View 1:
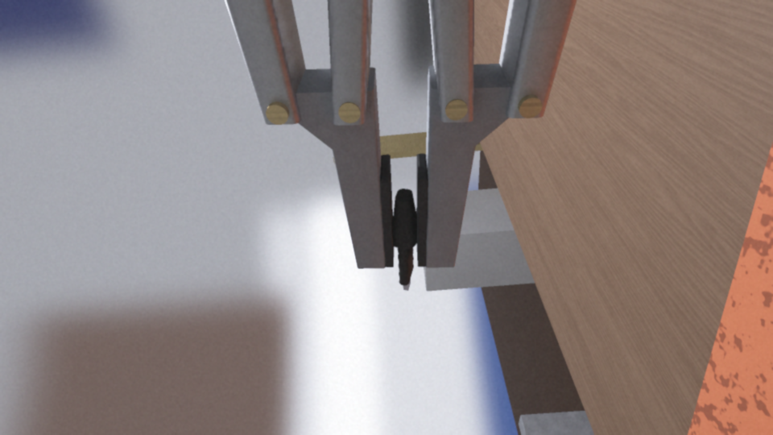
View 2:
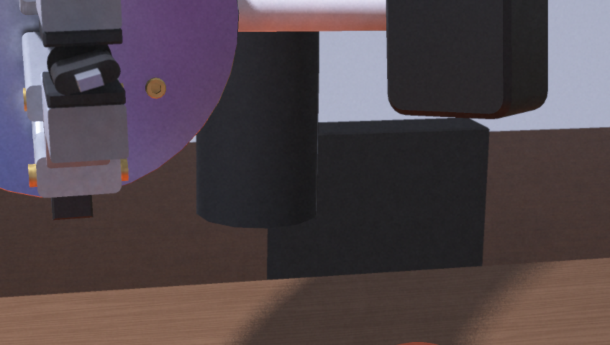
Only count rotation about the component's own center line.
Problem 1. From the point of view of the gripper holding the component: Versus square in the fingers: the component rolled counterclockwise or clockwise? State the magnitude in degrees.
14 deg clockwise
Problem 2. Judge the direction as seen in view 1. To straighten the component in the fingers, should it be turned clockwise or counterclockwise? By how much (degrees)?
14 deg counterclockwise
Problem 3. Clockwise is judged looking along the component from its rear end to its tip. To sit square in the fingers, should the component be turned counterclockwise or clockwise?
Counterclockwise
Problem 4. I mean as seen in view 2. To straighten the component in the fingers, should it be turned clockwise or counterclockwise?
Clockwise
